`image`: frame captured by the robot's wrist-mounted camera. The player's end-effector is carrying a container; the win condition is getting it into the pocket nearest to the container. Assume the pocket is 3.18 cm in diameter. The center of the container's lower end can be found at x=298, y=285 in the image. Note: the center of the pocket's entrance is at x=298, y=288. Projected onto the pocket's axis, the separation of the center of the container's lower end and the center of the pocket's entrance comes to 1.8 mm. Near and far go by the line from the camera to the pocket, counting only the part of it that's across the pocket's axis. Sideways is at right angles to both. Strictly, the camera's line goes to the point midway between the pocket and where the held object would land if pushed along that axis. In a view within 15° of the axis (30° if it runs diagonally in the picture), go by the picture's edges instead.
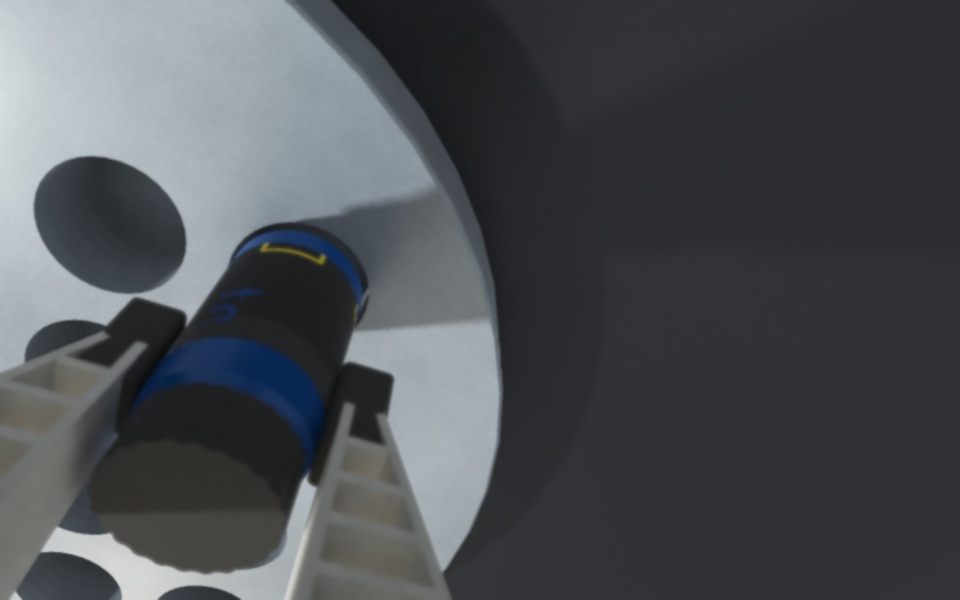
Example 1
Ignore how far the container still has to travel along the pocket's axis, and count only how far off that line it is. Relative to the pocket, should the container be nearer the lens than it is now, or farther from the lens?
Farther

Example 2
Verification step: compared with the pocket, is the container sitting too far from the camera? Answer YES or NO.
NO
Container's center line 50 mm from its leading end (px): x=220, y=445
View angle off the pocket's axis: 31 degrees
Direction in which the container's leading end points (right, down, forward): [0.02, -0.52, 0.85]
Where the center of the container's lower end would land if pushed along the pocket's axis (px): x=300, y=281
